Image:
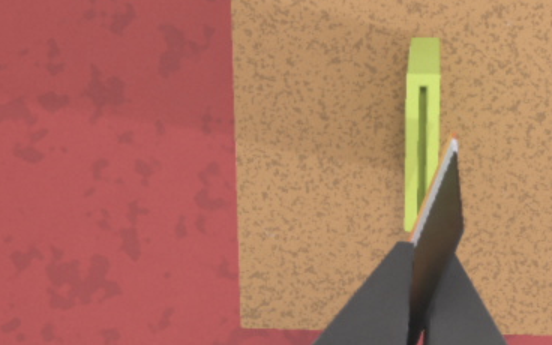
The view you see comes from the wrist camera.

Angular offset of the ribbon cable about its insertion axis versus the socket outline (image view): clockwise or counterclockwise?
clockwise
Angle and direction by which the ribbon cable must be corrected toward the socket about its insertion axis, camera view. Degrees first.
20° counterclockwise
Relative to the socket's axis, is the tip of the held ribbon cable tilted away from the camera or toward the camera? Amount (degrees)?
0°
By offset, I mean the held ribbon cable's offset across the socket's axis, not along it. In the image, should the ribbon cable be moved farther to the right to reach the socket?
No
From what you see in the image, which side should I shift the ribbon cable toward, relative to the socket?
The left
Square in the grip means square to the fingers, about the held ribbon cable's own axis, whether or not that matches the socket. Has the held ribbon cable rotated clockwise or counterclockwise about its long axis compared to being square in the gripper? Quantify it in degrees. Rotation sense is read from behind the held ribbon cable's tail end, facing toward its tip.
13° clockwise
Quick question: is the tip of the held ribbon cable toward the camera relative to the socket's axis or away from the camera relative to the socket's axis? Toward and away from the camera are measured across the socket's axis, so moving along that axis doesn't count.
away
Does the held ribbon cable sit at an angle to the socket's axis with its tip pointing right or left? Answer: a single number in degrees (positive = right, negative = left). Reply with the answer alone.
-1
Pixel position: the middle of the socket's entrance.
(421,154)
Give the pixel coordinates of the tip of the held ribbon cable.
(428,193)
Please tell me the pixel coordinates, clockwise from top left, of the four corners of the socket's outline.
(418,86), (427,86), (424,220), (416,220)
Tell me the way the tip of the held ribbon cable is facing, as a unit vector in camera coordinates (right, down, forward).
[0.02, -0.26, 0.97]
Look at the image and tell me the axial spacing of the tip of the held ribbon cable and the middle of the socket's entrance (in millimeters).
3
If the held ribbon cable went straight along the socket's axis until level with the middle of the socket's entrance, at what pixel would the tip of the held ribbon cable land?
(428,187)
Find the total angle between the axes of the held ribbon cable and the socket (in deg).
1
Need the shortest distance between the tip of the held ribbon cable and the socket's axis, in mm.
6
